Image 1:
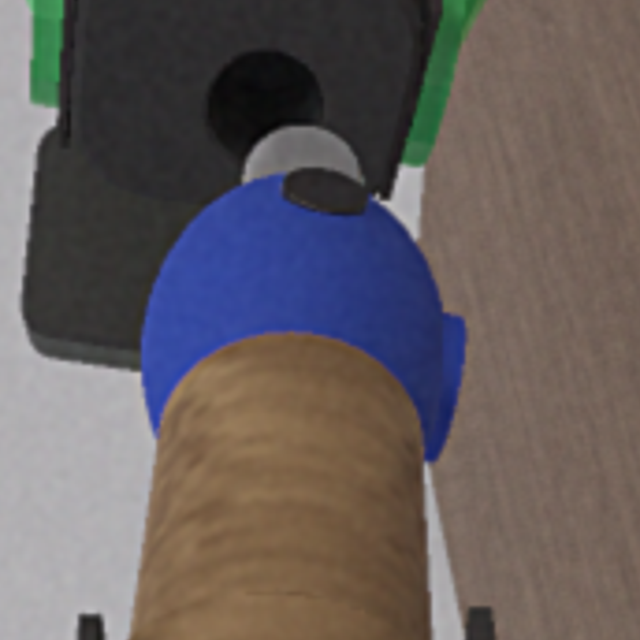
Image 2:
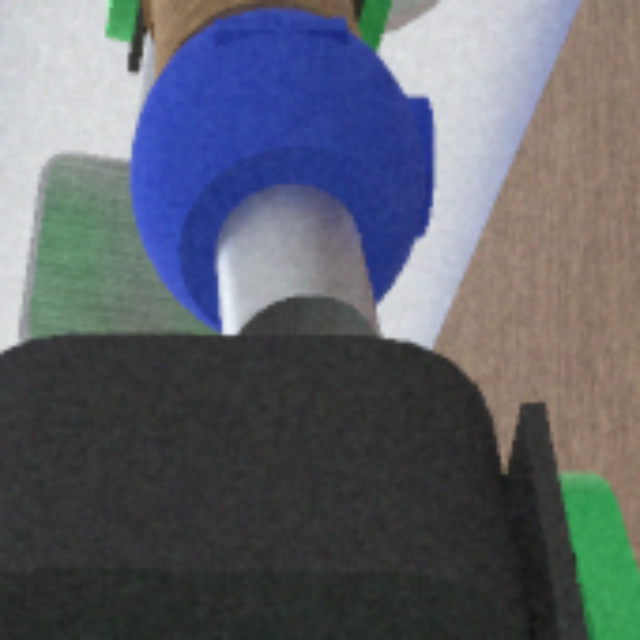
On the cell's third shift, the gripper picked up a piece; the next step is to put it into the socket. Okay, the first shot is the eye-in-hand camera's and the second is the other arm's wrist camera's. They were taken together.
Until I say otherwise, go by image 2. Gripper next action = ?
Swing the piece's tail end 3° to the right and 3° nearer to the camera, pivoting on its tip. Shift the piece 3 mm to the left and 1 mm nearer to the camera. Then push it straight in.
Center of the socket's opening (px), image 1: (266, 111)
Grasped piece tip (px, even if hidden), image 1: (302, 183)
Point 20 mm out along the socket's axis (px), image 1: (266, 218)
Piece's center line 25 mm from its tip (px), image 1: (295, 321)
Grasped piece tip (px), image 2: (305, 362)
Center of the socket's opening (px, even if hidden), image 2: (261, 478)
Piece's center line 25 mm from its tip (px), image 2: (280, 205)
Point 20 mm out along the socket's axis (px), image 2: (258, 309)
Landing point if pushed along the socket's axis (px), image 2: (312, 488)
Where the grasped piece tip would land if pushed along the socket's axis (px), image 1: (299, 109)
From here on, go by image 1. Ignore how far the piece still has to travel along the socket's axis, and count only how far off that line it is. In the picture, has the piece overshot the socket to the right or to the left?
It has overshot to the right.
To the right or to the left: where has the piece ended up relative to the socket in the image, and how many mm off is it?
To the right, 3 mm
